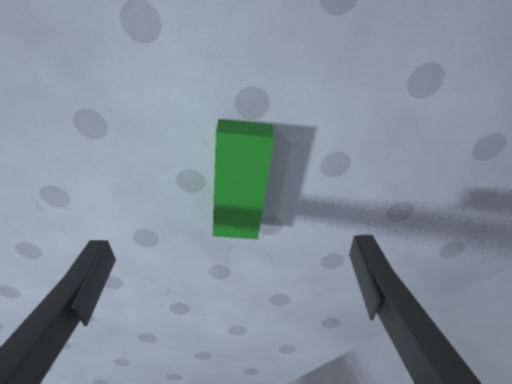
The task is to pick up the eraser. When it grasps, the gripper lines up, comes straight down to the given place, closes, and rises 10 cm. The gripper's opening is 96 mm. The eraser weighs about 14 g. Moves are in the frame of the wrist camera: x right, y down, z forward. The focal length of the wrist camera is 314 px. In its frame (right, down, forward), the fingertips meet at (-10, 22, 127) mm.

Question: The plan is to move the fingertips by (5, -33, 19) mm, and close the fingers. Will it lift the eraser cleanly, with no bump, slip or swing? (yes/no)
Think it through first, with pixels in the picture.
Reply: Open fingertips: (142, 171) and (350, 167)
Their height above the table: 6 mm
Way in: clear.
The fingers overlap it by 7 mm from their tips.
Width at the pads: 24 mm
Once gripped, the pads press on it about 5° from head-on.
Weight: about 14 g
Center of mass: (240, 184), 8 mm horizontally from the middle of where it's gripped
The pads can hold that.
Answer: yes
